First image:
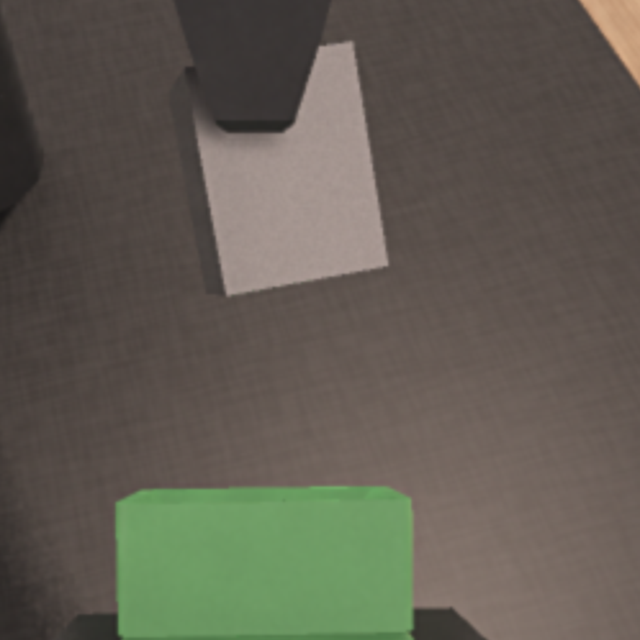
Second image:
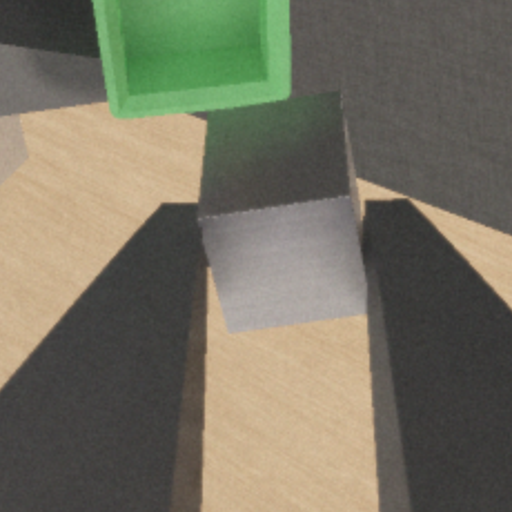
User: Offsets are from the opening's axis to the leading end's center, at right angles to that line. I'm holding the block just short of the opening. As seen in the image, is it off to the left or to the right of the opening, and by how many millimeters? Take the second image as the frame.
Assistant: To the right, 9 mm
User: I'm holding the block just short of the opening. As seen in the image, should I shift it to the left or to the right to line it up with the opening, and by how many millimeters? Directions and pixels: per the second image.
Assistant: To the left, 9 mm
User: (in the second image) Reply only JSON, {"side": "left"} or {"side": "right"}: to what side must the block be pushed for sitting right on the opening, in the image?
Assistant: {"side": "left"}
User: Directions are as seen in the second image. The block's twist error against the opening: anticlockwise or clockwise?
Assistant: The twist error is anticlockwise.
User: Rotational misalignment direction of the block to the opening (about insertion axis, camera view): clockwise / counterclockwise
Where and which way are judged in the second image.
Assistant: counterclockwise
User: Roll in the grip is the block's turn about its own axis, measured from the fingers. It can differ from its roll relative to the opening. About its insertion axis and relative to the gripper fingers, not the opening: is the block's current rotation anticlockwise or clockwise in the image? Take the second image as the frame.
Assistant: anticlockwise
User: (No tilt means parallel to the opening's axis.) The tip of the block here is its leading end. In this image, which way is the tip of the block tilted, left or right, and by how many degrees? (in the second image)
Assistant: Right, 7 degrees
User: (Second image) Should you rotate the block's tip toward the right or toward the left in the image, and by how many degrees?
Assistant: Toward the left, 7°
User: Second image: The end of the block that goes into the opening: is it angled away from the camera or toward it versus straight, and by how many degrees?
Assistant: Away from the camera, 10°
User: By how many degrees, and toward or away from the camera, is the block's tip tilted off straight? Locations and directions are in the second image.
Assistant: 10 degrees, away from the camera.
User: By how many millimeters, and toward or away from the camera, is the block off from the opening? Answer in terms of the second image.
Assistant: 4 mm away from the camera.
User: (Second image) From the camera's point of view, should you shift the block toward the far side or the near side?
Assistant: The near side
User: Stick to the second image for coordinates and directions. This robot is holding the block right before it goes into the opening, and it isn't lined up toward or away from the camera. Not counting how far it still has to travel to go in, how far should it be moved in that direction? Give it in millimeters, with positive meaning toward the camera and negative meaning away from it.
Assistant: +4 mm
